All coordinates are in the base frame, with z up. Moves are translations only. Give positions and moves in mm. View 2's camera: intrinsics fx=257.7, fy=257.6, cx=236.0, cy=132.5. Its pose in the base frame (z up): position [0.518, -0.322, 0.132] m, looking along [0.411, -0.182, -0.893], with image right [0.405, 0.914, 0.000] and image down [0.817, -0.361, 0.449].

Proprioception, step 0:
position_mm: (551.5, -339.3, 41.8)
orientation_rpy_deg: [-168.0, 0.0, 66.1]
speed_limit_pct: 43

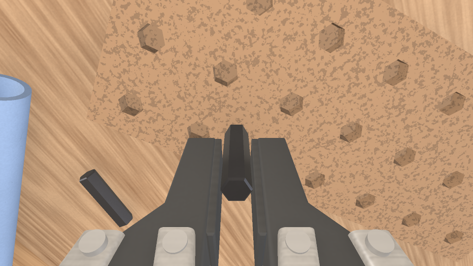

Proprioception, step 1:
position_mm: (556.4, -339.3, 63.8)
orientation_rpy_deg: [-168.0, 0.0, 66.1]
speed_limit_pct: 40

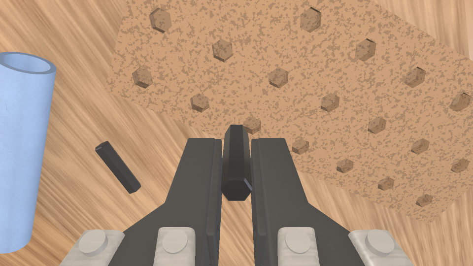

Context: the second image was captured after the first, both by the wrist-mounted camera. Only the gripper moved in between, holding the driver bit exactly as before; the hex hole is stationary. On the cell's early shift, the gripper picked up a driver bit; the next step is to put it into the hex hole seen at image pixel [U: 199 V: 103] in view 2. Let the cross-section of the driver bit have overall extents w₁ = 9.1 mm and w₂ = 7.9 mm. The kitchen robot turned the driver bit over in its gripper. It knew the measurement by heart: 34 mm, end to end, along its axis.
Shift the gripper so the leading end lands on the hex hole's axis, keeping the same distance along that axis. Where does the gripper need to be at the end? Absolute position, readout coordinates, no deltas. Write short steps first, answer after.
Now at (556.4, -339.3, 63.8)
Move by (-10.0, -14.4, 0.0)
x: 556.4 - 10.0 = 546.4
y: -339.3 - 14.4 = -353.7
z: 63.8 + 0.0 = 63.8
Answer: (546.4, -353.7, 63.8)
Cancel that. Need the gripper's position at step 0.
(551.5, -339.3, 41.8)
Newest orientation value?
[-168.0, 0.0, 66.1]
